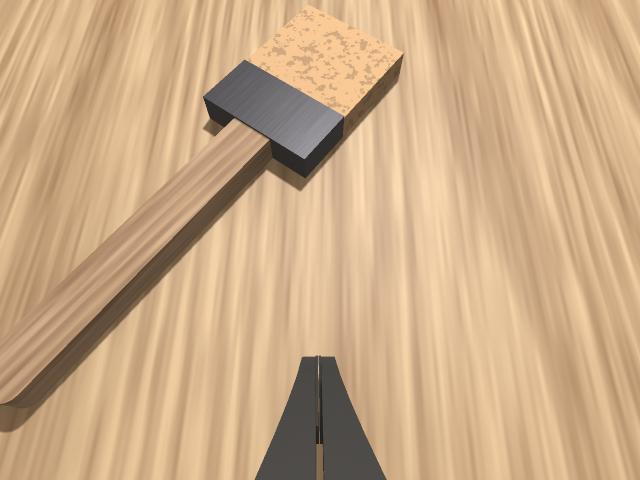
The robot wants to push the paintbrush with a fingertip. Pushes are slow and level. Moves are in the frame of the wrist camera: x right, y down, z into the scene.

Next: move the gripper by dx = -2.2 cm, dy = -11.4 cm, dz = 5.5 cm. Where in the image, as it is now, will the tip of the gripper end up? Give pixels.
(268, 68)

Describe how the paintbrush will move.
It slides, and turns counterclockwise by about 15° (seen from above).
